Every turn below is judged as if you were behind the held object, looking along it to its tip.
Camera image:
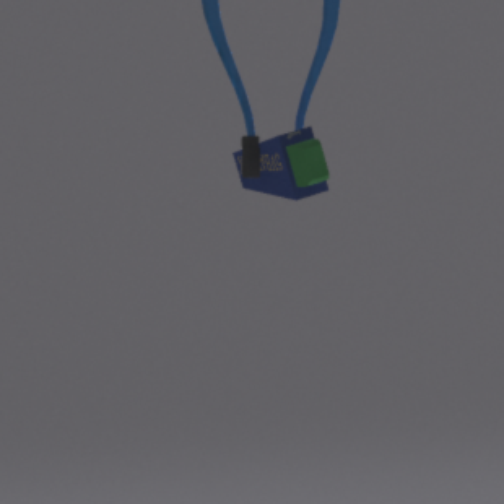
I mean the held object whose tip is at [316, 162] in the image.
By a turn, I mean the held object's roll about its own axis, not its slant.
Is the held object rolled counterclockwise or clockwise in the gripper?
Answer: Clockwise
